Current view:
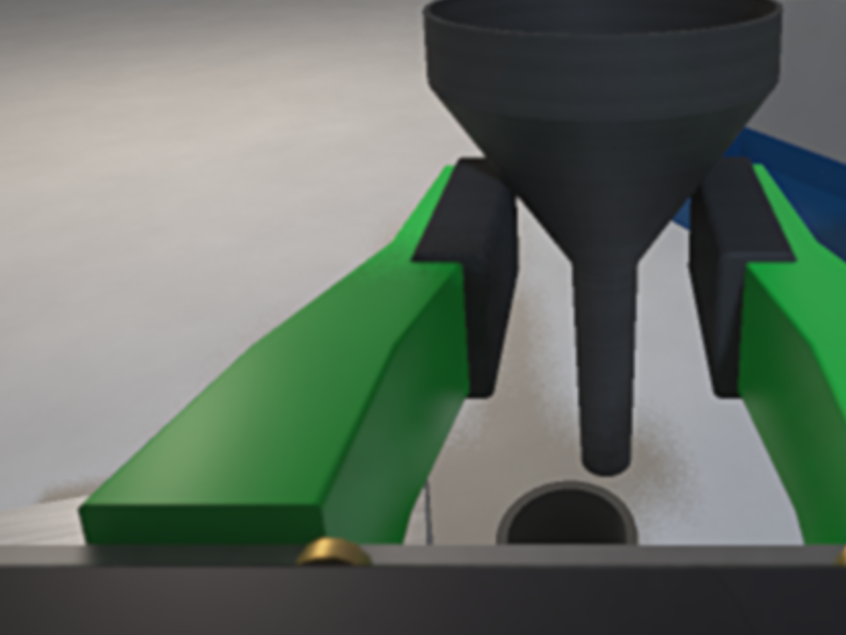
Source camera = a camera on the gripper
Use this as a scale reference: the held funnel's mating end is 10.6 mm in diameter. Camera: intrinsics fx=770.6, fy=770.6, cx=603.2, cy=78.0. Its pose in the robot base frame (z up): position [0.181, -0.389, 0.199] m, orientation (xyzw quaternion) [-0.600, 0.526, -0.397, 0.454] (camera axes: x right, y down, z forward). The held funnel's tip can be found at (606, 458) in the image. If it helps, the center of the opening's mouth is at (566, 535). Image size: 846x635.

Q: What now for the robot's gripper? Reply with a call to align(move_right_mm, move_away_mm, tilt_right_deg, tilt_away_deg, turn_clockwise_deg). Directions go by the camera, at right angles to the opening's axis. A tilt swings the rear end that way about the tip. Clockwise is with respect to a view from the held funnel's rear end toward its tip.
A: align(-6.8, -1.7, 0, -2, 0)

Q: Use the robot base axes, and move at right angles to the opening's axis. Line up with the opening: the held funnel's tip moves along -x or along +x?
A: -x

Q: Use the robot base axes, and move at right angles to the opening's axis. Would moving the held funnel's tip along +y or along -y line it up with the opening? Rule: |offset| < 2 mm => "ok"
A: +y

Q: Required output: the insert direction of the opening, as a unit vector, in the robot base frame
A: [0.00, 0.00, -1.00]

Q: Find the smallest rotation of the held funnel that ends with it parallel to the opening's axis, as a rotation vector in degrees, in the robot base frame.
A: [1, -2, 0]
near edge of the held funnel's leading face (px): (607, 477)
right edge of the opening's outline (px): (626, 533)
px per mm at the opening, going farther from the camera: 5.0
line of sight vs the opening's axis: 44°
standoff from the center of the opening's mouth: 14 mm
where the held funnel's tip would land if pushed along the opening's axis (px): (606, 526)
